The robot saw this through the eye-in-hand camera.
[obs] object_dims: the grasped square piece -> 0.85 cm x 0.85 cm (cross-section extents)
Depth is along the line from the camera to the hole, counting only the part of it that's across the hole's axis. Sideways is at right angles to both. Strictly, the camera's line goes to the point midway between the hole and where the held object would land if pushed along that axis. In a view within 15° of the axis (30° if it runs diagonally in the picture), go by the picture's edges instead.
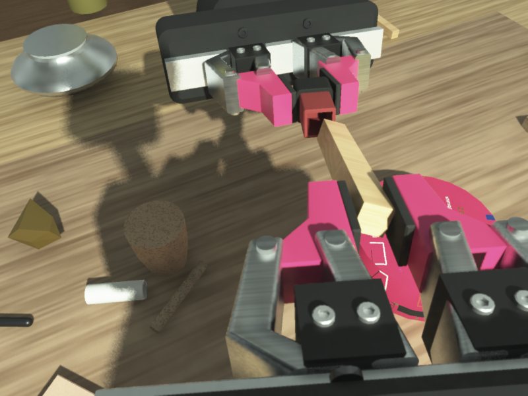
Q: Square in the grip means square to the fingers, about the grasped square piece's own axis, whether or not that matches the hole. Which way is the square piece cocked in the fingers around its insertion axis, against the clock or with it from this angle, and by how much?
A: With the clock, 19°
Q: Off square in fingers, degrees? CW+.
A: +19°
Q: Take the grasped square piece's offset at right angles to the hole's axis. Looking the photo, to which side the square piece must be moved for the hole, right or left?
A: Left
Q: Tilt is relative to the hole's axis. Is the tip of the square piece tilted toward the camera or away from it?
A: away
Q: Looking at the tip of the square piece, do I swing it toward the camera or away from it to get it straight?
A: Toward
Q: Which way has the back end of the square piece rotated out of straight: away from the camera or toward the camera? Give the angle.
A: Toward the camera, 10°
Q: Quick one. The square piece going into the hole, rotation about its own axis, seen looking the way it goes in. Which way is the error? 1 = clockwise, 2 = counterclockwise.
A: 1
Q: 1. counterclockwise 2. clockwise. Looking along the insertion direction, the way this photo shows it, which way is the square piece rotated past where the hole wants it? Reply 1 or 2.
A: 2
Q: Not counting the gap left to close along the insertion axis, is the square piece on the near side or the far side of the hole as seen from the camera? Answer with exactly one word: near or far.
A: far
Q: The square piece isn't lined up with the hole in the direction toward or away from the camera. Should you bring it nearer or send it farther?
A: Nearer
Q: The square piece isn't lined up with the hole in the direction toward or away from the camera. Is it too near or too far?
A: Too far
